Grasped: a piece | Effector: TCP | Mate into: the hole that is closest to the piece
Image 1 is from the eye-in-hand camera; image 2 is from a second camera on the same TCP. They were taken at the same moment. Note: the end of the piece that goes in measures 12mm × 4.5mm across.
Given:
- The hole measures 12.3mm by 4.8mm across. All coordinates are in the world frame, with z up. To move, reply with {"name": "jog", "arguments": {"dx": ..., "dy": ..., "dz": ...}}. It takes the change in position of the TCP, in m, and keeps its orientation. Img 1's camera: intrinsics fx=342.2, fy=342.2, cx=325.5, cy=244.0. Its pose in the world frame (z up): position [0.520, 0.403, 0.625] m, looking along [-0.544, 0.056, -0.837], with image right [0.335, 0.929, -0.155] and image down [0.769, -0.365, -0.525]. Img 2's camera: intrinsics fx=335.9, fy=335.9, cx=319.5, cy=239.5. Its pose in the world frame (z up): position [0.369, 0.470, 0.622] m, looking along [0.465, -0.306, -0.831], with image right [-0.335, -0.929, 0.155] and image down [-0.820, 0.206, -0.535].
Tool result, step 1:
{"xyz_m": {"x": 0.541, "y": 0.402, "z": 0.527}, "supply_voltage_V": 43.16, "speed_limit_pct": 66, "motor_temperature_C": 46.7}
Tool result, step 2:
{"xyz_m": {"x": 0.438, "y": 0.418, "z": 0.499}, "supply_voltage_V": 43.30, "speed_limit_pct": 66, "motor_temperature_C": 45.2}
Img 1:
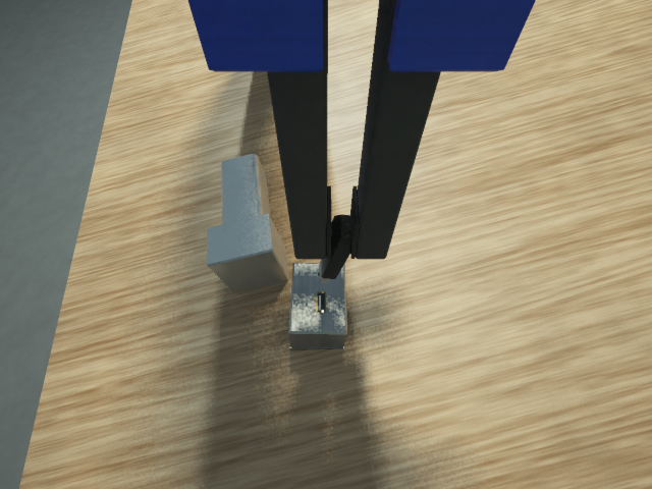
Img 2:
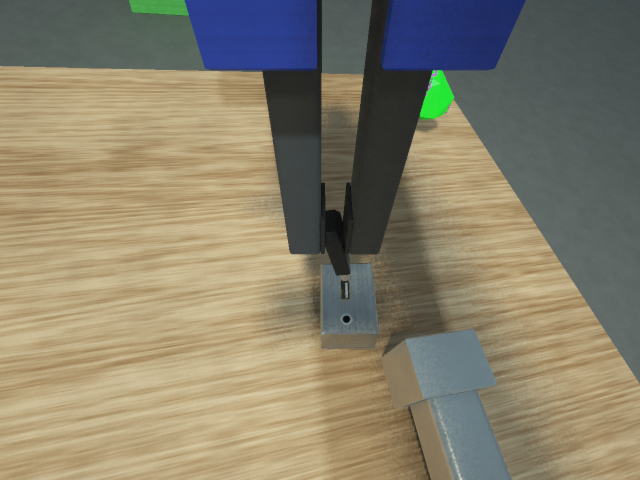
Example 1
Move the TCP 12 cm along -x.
{"name": "jog", "arguments": {"dx": -0.120, "dy": 0.000, "dz": 0.000}}
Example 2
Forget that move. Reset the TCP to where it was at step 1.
{"name": "jog", "arguments": {"dx": 0.103, "dy": -0.016, "dz": 0.028}}
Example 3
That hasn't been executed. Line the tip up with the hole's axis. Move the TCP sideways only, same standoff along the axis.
{"name": "jog", "arguments": {"dx": 0.003, "dy": -0.001, "dz": 0.000}}
